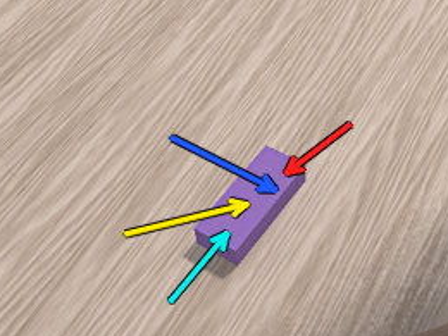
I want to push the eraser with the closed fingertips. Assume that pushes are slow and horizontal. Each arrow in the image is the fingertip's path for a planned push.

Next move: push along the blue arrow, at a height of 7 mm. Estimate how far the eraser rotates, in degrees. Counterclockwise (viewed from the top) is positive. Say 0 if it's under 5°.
-36

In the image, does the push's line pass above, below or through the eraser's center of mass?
Above it

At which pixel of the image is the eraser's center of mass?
(252, 203)

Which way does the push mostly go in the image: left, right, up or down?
right

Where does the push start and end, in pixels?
From (172, 138) to (274, 189)
